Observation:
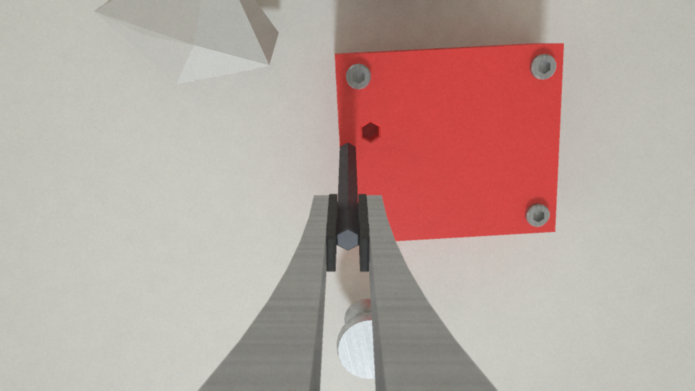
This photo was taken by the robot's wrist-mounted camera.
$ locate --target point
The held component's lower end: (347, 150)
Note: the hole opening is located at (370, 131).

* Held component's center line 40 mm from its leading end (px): (347, 221)
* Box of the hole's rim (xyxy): [362, 122, 379, 141]
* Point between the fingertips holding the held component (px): (347, 209)
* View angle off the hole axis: 9.8°
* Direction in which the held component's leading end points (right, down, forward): [0.00, -0.40, 0.92]

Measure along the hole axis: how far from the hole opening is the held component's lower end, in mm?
Unclear from nearly end-on: about 0 to 7 mm. A side view would settle it.
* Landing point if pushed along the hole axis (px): (347, 149)

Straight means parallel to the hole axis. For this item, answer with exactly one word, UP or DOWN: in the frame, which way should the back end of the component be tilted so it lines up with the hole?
UP

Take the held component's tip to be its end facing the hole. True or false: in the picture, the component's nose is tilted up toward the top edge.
True

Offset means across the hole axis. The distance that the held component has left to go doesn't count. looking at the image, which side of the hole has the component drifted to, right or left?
left

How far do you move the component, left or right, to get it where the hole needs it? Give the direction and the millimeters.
6 mm right

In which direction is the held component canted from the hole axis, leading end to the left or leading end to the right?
Right

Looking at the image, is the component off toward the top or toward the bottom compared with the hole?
It's off toward the bottom of the image.

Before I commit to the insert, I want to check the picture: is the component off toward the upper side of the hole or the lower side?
It's off toward the lower side in the picture.
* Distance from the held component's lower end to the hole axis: 8 mm
